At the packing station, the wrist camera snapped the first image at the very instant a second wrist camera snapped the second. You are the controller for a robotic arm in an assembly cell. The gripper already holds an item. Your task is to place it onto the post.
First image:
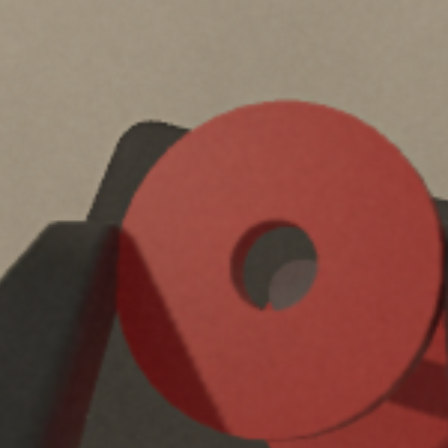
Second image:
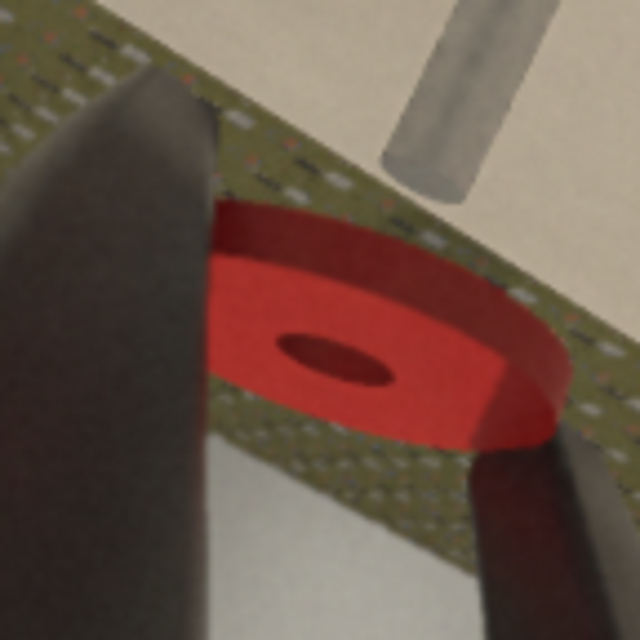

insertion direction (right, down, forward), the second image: [0.41, -0.89, 0.23]
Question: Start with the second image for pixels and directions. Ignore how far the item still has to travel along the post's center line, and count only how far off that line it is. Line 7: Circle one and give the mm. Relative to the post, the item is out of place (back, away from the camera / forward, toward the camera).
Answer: Forward, toward the camera, 1.0 mm
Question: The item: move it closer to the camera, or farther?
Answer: Farther
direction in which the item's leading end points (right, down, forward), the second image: [0.28, -0.92, 0.28]
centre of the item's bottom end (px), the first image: (285, 271)
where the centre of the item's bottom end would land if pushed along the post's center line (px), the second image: (419, 173)
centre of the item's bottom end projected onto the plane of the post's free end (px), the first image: (307, 297)
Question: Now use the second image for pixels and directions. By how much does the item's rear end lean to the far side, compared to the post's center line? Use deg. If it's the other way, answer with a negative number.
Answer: -4
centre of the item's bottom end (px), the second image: (353, 306)
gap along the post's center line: 11.9 mm
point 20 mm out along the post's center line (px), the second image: (311, 406)
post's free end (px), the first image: (300, 290)
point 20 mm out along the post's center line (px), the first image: (261, 243)
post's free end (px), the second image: (422, 180)
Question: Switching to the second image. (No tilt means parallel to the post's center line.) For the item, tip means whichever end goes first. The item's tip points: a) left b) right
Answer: a
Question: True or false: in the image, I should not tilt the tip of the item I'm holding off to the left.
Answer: True
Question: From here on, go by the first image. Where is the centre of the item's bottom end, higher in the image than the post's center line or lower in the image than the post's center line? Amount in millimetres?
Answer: 0.8 mm lower
